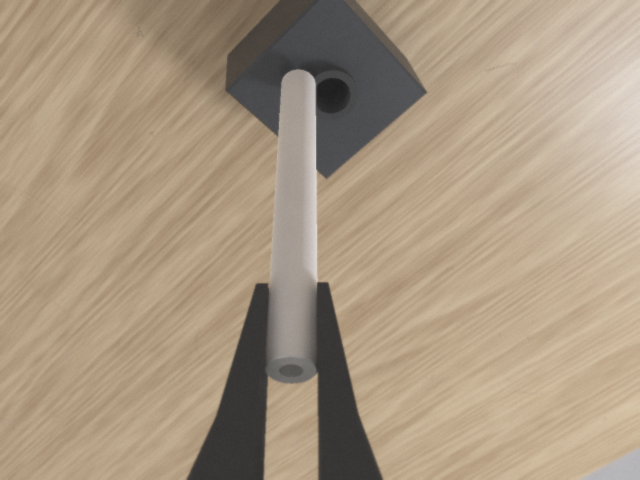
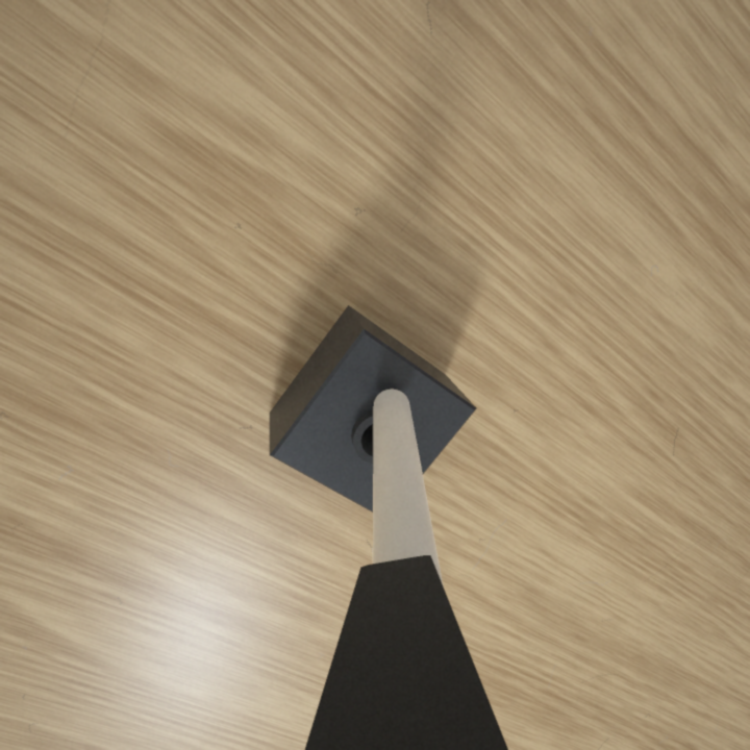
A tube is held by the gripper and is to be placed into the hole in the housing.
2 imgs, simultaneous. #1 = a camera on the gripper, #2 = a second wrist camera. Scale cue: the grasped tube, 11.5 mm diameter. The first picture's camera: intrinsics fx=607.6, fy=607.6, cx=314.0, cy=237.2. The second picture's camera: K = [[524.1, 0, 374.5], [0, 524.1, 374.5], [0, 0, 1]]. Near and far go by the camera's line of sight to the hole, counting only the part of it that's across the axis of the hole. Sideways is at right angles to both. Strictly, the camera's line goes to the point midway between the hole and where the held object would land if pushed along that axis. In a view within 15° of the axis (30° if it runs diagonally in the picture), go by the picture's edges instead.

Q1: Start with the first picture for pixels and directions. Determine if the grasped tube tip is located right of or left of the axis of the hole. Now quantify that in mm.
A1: left, 10.2 mm
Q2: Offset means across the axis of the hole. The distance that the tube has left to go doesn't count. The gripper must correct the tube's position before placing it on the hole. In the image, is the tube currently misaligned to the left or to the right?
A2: To the left
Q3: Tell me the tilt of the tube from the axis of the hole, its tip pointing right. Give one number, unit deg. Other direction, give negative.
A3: 7.0
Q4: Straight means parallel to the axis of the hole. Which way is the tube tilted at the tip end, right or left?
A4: Right
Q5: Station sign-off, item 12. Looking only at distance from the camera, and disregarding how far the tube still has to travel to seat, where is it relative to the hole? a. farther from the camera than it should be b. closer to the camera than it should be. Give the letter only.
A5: b
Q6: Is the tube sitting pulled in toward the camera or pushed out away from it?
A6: Pulled in toward the camera, 7.5 mm.
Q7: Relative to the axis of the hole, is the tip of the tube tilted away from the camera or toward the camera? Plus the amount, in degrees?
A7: toward, 8.8 degrees
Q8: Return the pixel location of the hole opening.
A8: [331, 96]
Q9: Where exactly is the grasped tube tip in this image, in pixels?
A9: [298, 84]
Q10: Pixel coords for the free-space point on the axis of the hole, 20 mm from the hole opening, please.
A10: [339, 121]
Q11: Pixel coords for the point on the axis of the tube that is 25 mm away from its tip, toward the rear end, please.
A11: [297, 129]
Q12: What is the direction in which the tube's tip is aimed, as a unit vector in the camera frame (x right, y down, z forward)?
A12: [0.00, -0.73, 0.69]
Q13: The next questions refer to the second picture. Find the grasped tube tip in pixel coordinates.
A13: [391, 406]
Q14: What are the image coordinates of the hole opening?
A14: [380, 439]
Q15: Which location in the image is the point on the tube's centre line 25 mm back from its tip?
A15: [394, 437]
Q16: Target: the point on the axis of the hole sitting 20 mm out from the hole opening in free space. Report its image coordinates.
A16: [394, 470]
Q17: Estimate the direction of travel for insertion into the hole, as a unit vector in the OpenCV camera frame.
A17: [-0.19, -0.34, 0.92]
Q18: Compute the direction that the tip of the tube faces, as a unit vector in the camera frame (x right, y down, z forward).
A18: [0.00, -0.29, 0.96]
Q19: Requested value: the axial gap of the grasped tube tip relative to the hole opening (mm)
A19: 1.3 mm
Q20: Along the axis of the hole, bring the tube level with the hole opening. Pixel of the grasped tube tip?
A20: [390, 404]
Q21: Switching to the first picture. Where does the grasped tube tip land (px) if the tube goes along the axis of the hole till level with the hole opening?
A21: [298, 83]
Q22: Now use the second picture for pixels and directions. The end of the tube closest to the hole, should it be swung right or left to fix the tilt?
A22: It should be swung left.
